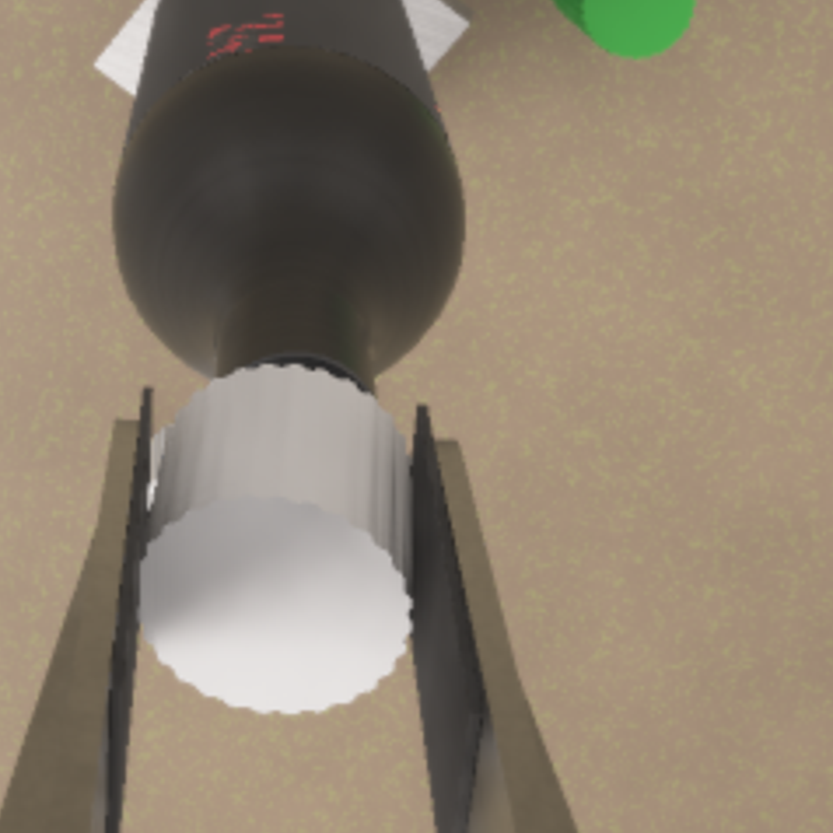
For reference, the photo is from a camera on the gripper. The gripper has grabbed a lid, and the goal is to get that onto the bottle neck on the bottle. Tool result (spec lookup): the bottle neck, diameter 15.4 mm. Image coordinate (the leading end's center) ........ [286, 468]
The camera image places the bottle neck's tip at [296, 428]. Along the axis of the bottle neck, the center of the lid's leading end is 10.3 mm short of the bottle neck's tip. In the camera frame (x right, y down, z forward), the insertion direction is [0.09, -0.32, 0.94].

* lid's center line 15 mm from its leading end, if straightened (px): [289, 567]
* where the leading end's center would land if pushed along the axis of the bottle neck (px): [284, 410]
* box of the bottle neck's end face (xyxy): [212, 353, 380, 501]
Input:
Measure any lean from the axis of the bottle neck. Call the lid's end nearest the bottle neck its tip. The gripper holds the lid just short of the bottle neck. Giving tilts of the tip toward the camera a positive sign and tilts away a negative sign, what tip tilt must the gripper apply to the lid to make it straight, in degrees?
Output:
-6°
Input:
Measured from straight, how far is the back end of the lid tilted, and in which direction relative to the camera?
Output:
6°, away from the camera
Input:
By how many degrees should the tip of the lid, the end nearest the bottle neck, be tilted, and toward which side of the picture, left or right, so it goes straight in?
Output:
5° to the left
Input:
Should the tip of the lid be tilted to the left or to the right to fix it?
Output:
The tip should be tilted to the left.
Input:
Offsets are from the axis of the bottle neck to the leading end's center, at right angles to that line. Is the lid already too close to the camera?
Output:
Yes
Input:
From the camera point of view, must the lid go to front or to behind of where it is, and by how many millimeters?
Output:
To behind, 1.9 mm
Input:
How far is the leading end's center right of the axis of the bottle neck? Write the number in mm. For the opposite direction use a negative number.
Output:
-1.0
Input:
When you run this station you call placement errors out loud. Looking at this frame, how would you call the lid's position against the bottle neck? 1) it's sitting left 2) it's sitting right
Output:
1
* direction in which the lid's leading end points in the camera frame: [0.17, -0.43, 0.89]
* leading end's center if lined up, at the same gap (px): [299, 487]
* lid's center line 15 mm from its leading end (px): [273, 585]
